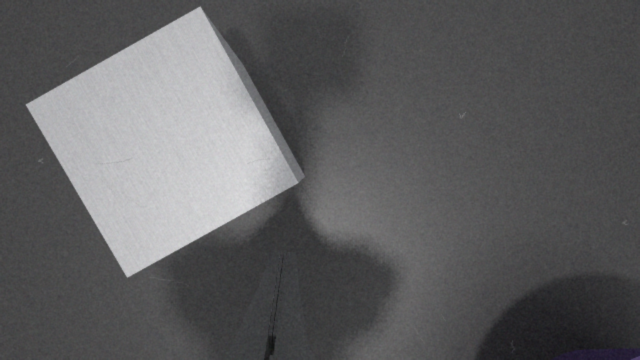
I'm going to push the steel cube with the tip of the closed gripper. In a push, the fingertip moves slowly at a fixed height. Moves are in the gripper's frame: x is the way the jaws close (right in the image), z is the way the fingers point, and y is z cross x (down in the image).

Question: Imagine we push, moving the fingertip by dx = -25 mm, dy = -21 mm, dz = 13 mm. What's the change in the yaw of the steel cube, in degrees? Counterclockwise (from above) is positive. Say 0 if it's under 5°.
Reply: 0
